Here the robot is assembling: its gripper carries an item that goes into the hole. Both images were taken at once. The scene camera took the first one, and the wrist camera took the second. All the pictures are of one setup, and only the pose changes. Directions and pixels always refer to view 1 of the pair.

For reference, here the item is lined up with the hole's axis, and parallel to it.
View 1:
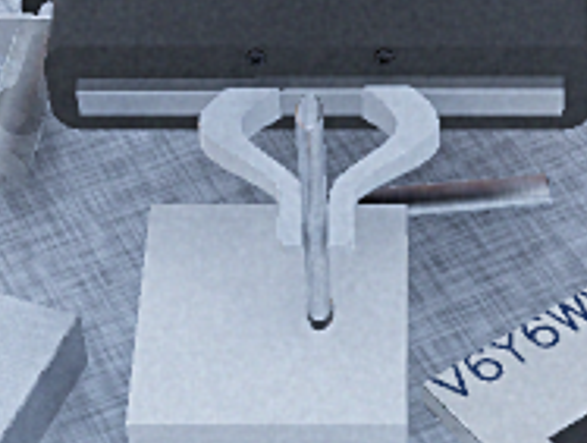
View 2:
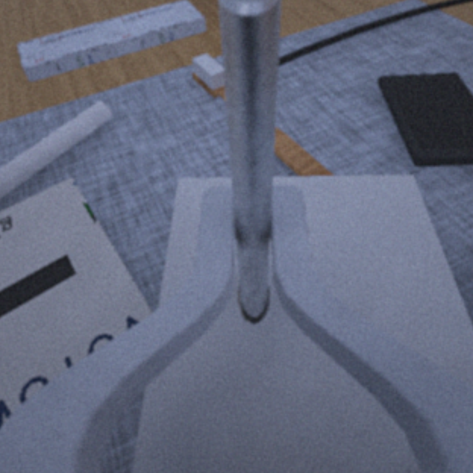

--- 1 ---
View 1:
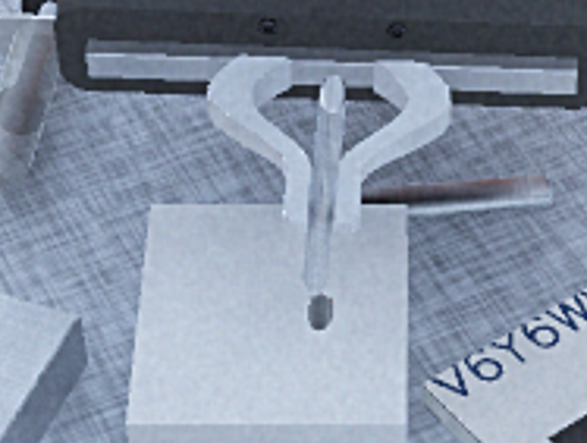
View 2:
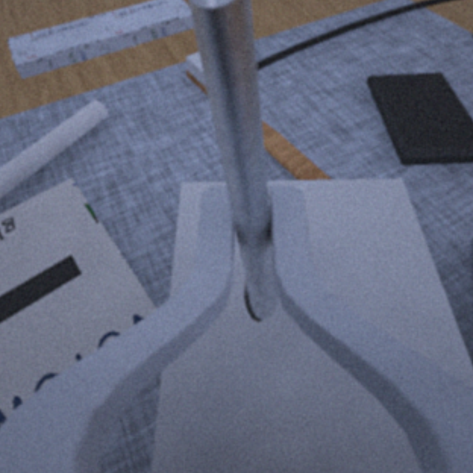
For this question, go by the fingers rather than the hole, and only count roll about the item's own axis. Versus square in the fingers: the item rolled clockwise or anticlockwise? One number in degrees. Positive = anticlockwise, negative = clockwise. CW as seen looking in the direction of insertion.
0
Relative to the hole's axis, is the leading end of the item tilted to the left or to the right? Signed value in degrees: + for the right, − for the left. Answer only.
-6
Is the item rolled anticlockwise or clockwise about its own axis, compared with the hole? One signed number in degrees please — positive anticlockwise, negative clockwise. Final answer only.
-2
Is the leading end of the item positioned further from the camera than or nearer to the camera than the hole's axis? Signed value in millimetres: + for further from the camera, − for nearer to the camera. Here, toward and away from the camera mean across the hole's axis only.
3.8
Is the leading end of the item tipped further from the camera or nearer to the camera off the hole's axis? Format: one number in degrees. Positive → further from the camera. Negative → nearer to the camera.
4
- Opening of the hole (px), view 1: [319, 310]

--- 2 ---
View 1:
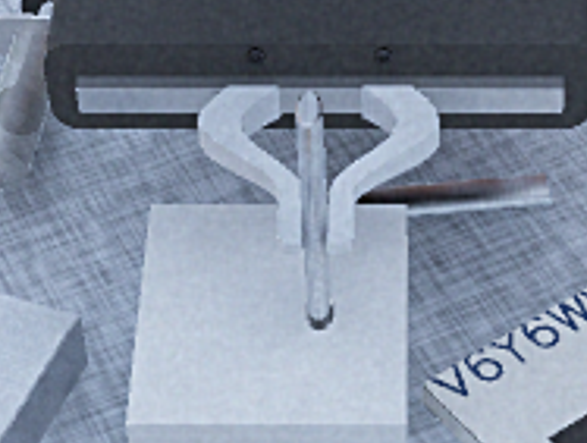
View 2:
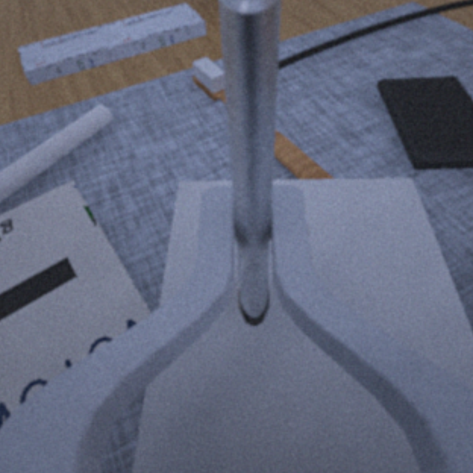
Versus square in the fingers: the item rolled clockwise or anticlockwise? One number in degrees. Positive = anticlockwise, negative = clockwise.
0
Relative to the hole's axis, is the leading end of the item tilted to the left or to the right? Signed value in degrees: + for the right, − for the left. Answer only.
0
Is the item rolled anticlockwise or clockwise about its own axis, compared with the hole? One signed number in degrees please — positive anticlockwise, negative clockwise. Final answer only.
0
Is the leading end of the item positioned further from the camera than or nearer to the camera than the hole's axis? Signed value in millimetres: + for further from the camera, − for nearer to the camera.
-0.1
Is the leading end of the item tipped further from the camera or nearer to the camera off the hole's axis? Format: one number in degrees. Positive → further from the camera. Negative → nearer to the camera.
0
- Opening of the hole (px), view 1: [319, 310]

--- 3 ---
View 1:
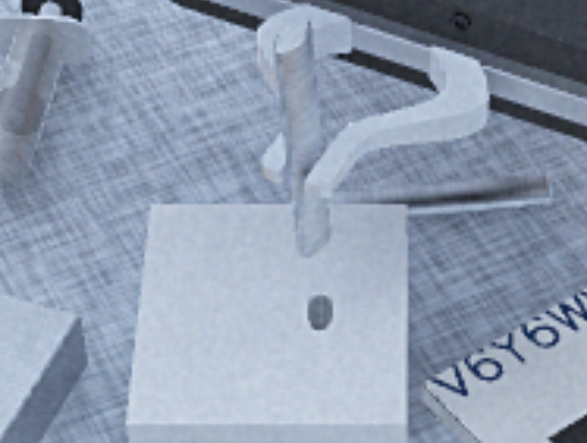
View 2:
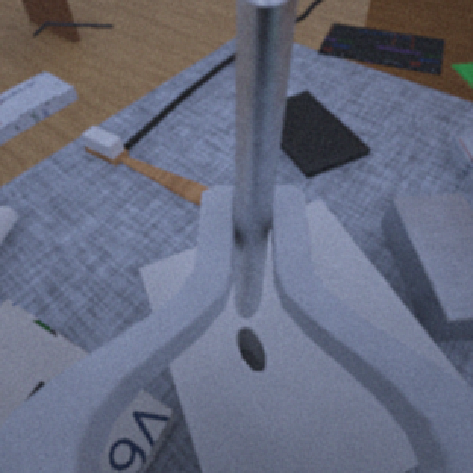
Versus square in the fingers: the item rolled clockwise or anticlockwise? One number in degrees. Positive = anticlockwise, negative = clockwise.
-6
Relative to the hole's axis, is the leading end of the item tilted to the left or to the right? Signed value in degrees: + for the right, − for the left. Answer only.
2
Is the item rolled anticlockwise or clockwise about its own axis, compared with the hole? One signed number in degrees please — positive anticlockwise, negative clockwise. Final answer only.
-32
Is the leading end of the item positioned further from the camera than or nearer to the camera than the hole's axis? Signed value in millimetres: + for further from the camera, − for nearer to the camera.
-2.9
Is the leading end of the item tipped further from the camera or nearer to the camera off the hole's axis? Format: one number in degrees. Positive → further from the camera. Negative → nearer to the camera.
0
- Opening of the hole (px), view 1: [319, 310]

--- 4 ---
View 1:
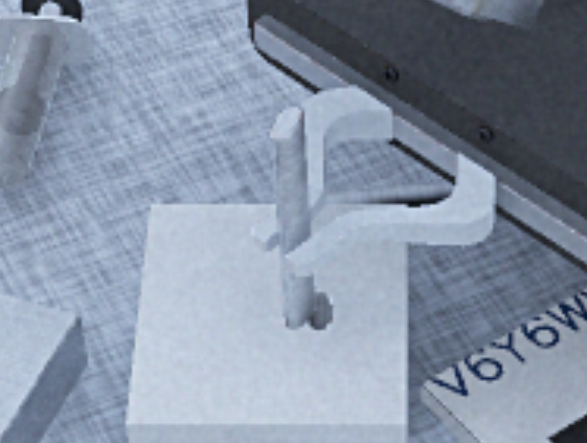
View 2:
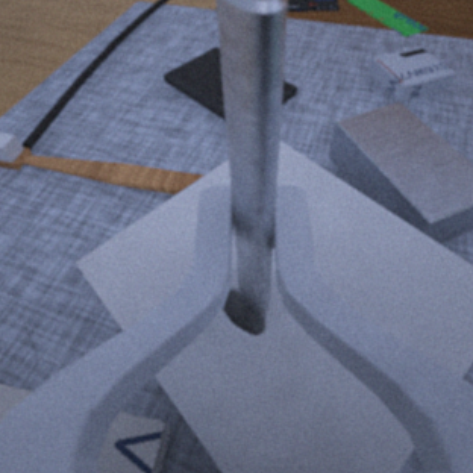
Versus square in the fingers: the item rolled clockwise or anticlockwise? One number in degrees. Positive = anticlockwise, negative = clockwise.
19
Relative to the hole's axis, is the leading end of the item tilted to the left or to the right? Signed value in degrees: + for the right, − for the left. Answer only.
0
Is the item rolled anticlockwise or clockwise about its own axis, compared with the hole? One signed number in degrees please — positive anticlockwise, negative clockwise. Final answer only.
-24
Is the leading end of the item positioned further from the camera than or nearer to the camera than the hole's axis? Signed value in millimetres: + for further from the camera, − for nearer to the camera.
-1.1
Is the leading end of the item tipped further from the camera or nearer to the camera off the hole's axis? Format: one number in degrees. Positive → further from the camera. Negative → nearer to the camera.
0
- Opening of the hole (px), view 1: [319, 310]
